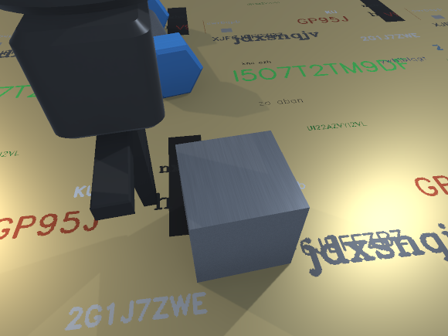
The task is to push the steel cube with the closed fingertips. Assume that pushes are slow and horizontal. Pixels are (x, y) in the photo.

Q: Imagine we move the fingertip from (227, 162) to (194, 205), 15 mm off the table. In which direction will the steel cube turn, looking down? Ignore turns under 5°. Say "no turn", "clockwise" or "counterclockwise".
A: counterclockwise
